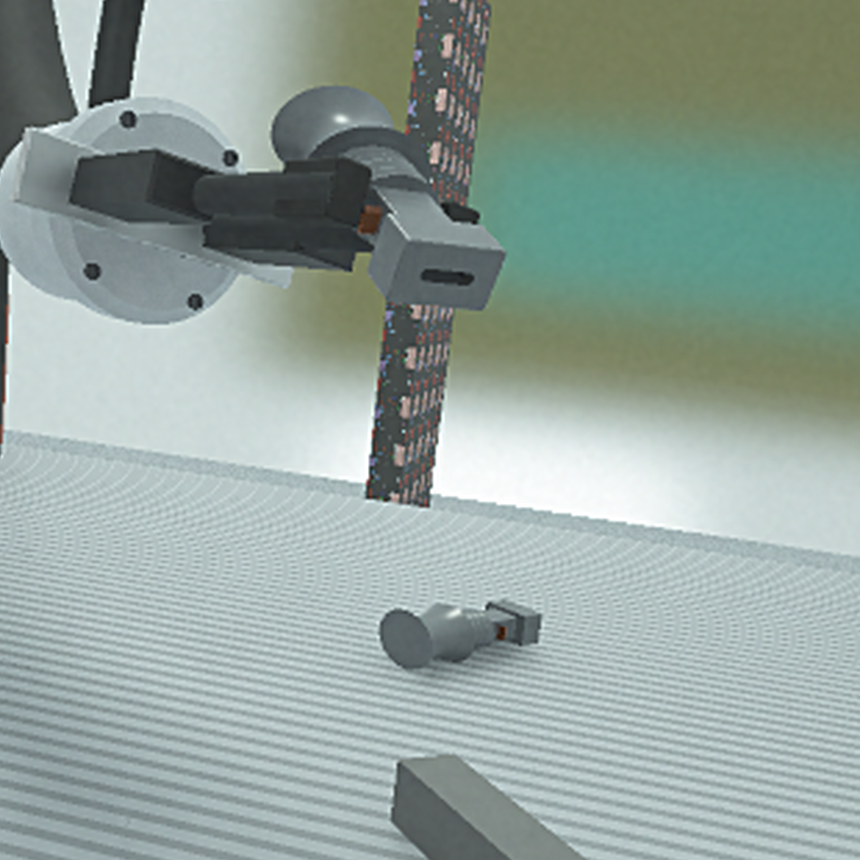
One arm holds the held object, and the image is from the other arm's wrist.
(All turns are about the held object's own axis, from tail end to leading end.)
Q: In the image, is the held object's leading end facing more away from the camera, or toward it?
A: Toward

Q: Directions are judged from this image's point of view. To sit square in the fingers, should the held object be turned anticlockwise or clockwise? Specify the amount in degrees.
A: 13 deg clockwise

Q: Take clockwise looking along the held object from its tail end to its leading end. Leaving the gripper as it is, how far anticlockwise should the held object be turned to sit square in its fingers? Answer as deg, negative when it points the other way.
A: 13
